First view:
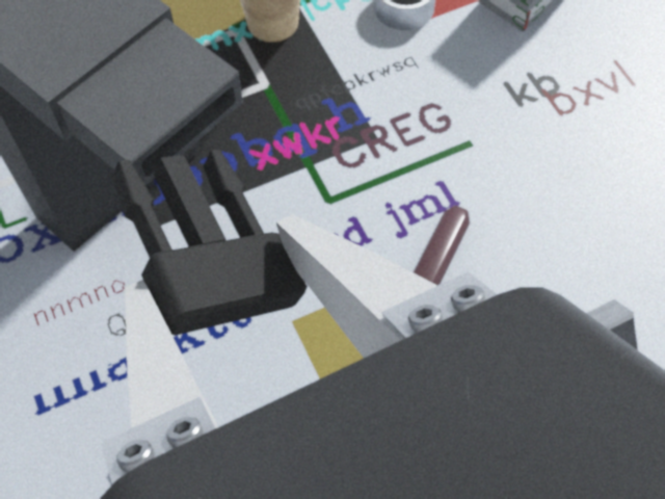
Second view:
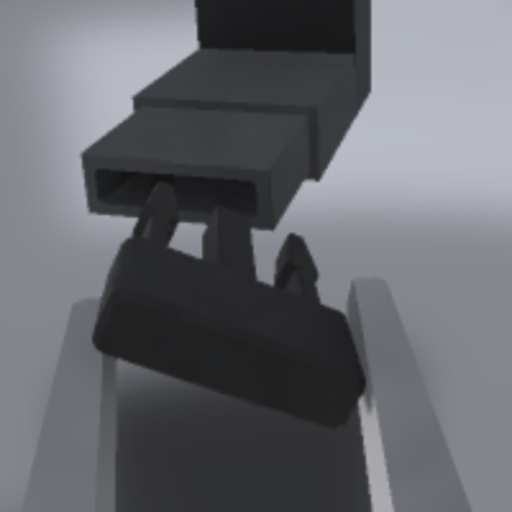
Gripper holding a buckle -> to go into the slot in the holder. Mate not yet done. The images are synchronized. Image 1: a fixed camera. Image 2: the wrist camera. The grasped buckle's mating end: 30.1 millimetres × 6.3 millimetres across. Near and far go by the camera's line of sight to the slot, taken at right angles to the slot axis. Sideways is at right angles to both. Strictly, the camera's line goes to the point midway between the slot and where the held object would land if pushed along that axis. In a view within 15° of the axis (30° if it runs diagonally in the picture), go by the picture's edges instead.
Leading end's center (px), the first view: [167, 163]
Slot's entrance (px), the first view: [190, 131]
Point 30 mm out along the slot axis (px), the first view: [278, 201]
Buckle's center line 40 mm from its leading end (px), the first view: [237, 304]
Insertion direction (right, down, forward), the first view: [-0.74, -0.59, 0.33]
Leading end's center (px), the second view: [225, 225]
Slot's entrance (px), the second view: [174, 192]
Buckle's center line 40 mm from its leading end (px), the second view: [232, 356]
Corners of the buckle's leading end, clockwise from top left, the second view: [158, 180], [305, 237], [289, 268], [143, 213]
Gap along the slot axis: 5 mm
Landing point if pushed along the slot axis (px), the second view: [234, 213]
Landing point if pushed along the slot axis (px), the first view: [154, 152]

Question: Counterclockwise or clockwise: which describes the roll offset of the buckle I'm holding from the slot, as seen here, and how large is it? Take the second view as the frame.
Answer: Clockwise, 26.8°.

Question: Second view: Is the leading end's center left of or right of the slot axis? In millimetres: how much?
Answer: Right, 11 mm

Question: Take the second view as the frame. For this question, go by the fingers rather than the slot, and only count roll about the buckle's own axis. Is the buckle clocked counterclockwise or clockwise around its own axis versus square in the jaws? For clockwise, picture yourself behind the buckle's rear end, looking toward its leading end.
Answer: Clockwise

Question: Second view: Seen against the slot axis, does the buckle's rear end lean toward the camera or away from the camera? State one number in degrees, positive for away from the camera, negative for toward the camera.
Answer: -16.3

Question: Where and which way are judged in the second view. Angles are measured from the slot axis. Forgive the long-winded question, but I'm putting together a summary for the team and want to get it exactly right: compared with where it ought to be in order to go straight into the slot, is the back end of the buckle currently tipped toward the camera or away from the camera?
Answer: Toward

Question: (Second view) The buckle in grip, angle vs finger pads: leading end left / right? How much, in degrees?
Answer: 0.0°

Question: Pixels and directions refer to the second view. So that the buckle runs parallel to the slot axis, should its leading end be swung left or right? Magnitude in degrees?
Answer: Right, 13.8°

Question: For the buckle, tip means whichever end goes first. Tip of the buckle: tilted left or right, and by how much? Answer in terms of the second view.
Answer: Left by 13.8°
